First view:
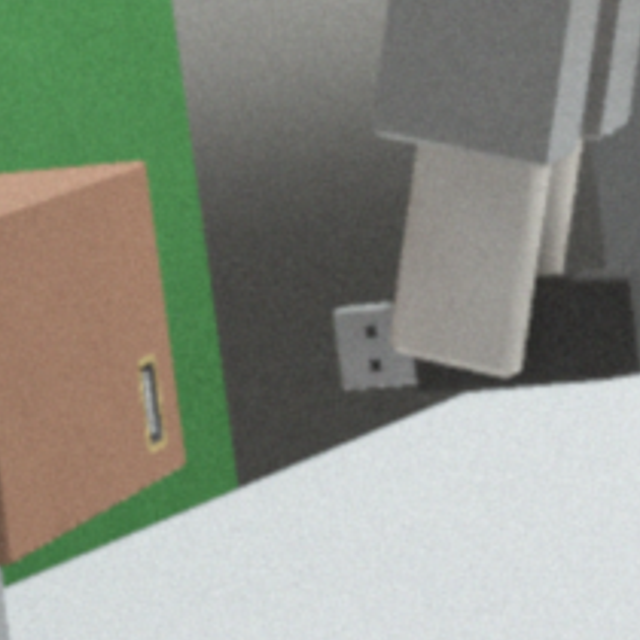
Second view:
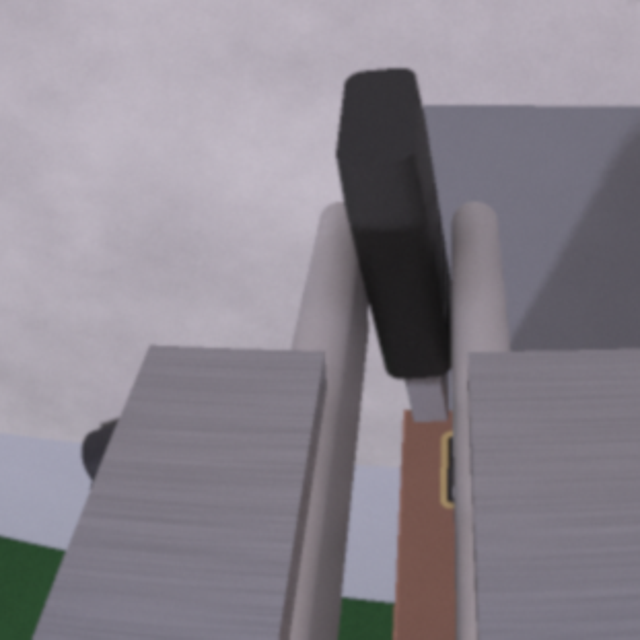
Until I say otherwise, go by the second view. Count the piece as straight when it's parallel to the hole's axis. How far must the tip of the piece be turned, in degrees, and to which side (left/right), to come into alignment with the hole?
7 degrees, left
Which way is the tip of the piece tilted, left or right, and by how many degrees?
Right, 7 degrees
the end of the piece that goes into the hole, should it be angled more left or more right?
left
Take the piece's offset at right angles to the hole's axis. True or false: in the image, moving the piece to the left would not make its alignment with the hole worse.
False
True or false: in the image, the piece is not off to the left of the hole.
False
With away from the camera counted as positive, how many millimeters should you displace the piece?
5.6 mm
